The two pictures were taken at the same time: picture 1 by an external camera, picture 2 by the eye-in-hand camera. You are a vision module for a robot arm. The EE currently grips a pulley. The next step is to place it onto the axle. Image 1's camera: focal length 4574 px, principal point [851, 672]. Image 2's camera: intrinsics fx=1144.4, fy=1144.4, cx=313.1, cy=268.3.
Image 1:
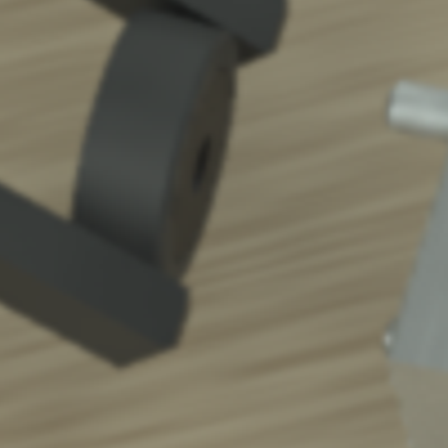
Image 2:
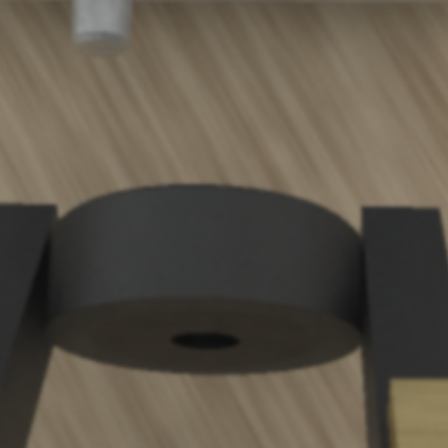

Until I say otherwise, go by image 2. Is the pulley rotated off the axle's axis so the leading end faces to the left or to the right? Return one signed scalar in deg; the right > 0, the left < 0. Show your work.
Leading end at [208, 238]
10 mm back along its center line: [206, 317]
If it were straight, that would be at [207, 319]
The difference has a component of 1.6 px to the left
At about 8.35 px/mm, that's 1.6 / 8.35 = 0.2 mm
Its rear end leans asin(0.2 / 10) = 1° that way, so its leading end points to the right
=> 1
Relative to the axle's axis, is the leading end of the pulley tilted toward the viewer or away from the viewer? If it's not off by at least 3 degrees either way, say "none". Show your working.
If it were straight, the pulley would be seen about 77° from end-on
It's seen about 71° from end-on
Its rear end leans 77 - 71 = 6° toward the viewer, so its leading end points away from the viewer
=> away
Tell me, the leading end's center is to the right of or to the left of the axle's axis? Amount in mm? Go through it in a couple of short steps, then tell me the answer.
Leading end at [208, 238], axle at [100, 48]
Gap along the axis ≈ 23.8 mm
Pushed straight on, it lands at [211, 55]
Its miss has a component of 111.1 px to the right
Scale that way ≈ 8.05 px/mm
Offset = 111.1 / 8.05 = 13.8 mm
=> right, 13.8 mm
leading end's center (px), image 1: [201, 164]
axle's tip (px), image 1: [391, 104]
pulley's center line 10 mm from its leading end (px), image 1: [130, 146]
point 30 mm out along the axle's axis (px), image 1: [183, 63]
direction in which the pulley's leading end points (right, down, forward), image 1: [0.97, 0.25, -0.01]
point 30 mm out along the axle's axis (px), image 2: [91, 285]
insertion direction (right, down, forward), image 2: [0.00, -0.98, 0.20]
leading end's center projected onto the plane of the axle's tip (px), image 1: [367, 197]
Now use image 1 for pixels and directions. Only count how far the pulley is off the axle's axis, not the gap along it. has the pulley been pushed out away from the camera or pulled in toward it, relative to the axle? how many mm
pulled in toward the camera, 4.2 mm
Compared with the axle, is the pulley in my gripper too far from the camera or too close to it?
It's too close to the camera.
